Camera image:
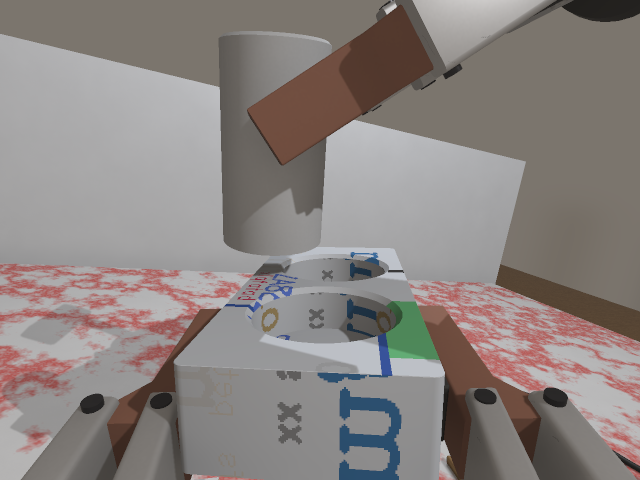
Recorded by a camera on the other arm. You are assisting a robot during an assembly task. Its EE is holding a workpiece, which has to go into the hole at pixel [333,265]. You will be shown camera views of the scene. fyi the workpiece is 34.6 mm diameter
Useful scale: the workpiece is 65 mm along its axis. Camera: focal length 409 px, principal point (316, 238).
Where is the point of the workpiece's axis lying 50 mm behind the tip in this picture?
(275, 90)

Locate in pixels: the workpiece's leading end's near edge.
(268, 255)

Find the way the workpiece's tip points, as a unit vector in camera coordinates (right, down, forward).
[-0.05, 0.94, 0.33]

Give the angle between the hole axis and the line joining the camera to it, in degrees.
76°

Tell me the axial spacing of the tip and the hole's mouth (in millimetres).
11 mm

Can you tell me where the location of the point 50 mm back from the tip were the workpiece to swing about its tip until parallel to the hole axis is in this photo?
(269, 92)

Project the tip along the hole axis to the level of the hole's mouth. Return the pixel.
(273, 267)

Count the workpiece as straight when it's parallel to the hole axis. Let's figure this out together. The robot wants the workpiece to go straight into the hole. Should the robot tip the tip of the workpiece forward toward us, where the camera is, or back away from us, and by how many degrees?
Forward toward us, 8 degrees.

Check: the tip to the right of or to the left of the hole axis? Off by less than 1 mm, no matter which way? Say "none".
Left

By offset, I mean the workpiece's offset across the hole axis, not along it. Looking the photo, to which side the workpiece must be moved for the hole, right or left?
Right

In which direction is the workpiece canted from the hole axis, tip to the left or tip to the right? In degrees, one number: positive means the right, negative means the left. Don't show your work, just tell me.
-3

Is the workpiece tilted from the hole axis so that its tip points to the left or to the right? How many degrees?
Left, 3°
